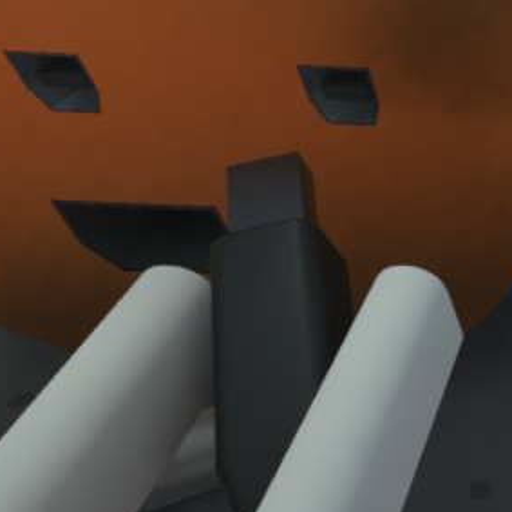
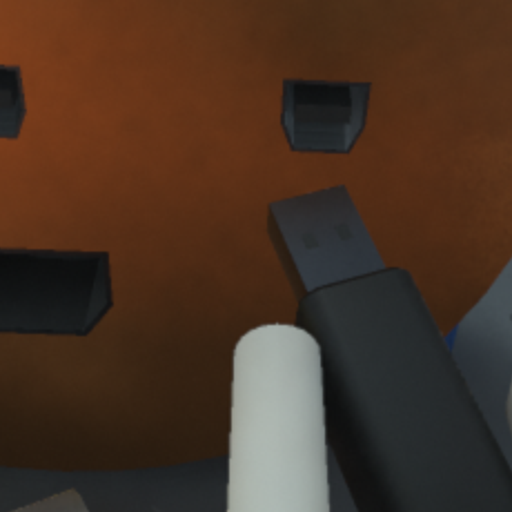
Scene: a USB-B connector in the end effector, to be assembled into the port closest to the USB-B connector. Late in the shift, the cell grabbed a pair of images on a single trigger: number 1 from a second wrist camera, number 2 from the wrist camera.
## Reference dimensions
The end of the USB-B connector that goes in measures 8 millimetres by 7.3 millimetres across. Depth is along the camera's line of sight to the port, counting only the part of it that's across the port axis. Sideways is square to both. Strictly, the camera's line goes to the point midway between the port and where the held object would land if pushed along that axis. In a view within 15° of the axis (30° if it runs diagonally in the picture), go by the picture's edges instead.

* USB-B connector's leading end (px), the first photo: x=276, y=176
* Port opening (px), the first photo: x=342, y=96
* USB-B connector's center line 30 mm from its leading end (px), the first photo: x=293, y=390
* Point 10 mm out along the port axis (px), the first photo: x=313, y=134
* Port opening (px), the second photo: x=323, y=117
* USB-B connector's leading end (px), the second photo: x=302, y=215
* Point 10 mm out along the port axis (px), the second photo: x=327, y=164
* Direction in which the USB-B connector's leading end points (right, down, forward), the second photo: [-0.34, -0.83, 0.45]
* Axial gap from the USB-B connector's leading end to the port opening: 16.4 mm
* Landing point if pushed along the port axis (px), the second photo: x=299, y=133
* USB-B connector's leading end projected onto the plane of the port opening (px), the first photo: x=328, y=108

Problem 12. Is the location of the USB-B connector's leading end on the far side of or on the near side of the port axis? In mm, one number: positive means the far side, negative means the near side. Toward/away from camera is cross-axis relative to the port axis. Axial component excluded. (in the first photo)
+3.3

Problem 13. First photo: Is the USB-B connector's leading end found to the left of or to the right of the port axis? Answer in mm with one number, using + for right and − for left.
-0.5

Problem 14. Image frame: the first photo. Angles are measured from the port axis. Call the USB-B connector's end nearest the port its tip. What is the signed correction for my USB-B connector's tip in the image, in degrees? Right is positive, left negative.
26°

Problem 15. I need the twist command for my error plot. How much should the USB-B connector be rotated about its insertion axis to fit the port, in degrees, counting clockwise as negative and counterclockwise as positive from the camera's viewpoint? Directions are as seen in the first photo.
-3°

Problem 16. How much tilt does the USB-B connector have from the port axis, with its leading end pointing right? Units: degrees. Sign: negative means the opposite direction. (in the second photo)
-18
